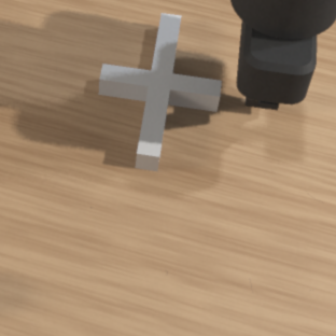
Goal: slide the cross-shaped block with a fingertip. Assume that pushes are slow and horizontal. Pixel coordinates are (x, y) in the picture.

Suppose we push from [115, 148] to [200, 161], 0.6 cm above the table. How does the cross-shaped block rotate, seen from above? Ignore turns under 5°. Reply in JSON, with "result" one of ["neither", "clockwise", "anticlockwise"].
{"result": "anticlockwise"}
